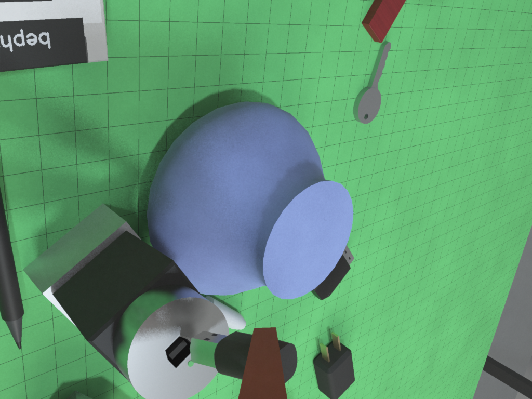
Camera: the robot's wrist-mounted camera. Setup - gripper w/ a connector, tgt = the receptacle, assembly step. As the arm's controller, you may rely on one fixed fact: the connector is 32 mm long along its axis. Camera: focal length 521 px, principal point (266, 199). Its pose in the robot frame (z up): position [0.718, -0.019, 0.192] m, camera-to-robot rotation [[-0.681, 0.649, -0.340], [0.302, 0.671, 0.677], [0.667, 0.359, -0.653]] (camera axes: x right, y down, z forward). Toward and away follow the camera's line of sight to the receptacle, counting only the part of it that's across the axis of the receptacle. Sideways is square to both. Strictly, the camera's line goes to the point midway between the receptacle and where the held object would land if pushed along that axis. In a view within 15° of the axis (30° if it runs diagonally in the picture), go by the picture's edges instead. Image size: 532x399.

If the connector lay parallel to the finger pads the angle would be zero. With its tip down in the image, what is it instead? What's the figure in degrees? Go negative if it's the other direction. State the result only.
5

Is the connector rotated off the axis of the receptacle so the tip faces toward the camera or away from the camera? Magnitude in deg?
8° toward

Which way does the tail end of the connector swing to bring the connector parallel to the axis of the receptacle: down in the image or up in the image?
Down

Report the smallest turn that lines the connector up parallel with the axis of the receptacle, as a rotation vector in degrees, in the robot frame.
[6, 20, 5]

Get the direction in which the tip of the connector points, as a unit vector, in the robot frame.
[0.35, 0.14, -0.92]

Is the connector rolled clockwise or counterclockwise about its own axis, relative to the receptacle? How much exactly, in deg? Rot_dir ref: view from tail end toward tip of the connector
33° clockwise

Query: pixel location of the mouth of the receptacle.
(179, 350)

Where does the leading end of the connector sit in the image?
(198, 345)

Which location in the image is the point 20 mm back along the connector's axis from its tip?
(249, 357)

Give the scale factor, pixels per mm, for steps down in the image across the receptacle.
3.3

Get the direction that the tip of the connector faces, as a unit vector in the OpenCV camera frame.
[-0.82, -0.01, 0.58]

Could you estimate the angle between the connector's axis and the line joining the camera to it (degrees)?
49

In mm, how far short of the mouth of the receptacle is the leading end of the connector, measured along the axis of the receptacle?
5.4 mm

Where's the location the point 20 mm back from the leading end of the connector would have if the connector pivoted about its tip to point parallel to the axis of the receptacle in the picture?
(231, 373)

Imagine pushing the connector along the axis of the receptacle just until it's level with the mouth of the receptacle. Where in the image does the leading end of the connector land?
(190, 338)
